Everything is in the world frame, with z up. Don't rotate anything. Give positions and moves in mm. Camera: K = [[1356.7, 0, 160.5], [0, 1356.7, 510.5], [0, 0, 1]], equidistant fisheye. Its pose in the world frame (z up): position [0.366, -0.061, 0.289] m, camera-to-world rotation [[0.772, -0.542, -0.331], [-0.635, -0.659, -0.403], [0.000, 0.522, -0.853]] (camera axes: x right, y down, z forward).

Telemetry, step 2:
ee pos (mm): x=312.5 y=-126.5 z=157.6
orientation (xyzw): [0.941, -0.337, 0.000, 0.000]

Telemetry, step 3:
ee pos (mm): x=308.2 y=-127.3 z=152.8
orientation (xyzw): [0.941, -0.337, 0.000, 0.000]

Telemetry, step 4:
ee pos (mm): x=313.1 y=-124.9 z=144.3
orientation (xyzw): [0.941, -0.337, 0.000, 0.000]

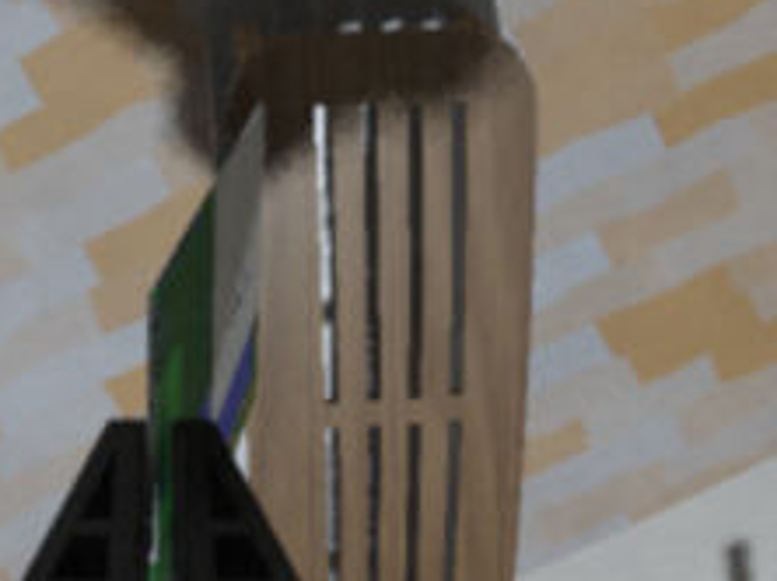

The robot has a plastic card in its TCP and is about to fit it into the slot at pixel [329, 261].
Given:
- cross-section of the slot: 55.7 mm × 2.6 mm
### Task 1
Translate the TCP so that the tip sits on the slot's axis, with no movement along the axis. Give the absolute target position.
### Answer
x=321.7 y=-134.0 z=144.3
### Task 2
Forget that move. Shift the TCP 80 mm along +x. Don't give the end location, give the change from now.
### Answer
x=80.0 y=0.0 z=0.0
